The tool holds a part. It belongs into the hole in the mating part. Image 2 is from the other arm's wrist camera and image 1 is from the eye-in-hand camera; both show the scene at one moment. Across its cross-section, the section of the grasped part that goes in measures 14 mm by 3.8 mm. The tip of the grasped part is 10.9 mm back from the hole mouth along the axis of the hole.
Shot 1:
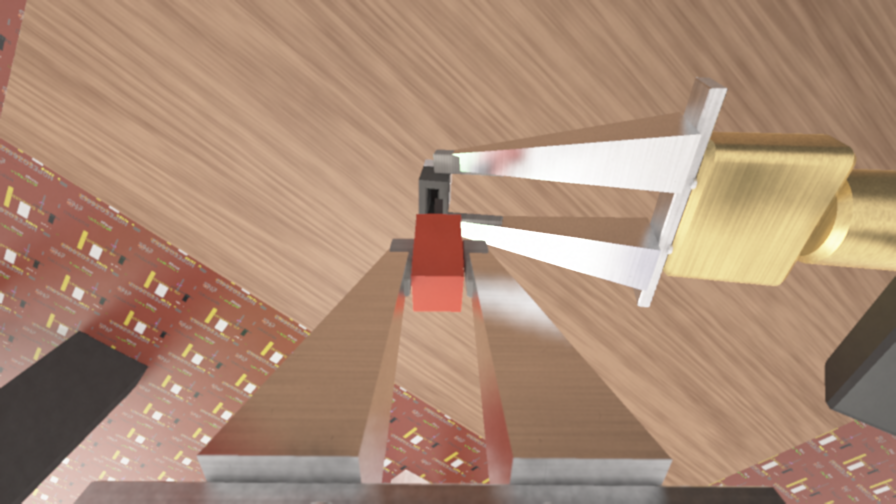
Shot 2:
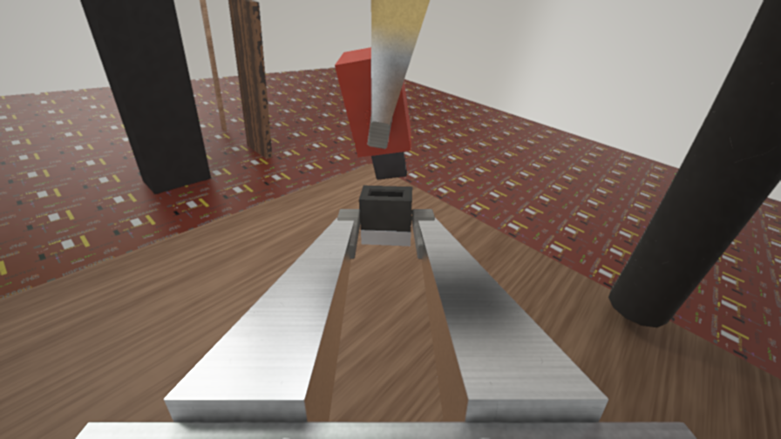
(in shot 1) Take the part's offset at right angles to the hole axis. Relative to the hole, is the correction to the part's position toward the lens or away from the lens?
Away from the lens
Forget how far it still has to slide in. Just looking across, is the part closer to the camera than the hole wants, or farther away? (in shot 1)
closer
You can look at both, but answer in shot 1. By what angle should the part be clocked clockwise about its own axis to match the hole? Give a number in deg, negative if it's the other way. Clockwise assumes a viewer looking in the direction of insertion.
1
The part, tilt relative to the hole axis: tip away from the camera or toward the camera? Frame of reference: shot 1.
Toward
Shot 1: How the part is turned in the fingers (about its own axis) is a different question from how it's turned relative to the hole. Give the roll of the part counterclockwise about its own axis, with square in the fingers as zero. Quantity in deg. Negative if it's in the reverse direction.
0
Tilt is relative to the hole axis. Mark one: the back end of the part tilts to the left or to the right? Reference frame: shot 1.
right
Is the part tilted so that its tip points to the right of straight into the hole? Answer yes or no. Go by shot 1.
no
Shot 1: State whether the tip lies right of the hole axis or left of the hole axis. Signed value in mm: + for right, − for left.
3.8
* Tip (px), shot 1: [438, 209]
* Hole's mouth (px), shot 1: [432, 203]
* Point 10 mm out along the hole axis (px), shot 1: [429, 213]
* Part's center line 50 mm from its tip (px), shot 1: [437, 291]
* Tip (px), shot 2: [391, 176]
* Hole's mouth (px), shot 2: [386, 192]
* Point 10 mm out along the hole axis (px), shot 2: [386, 173]
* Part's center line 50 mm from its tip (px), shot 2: [369, 58]
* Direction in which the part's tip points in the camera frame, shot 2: [0.17, 0.78, 0.60]
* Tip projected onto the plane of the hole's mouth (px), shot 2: [391, 197]
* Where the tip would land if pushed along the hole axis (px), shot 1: [441, 199]
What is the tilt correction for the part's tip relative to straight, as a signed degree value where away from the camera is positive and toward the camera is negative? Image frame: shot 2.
-5°
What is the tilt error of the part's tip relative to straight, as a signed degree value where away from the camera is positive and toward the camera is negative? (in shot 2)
+5°
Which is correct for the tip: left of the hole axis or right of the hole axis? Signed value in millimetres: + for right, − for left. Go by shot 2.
2.5
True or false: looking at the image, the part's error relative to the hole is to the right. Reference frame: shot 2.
True
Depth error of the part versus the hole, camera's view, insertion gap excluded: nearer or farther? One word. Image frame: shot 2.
nearer
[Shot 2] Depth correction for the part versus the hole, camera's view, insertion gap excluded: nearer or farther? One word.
farther
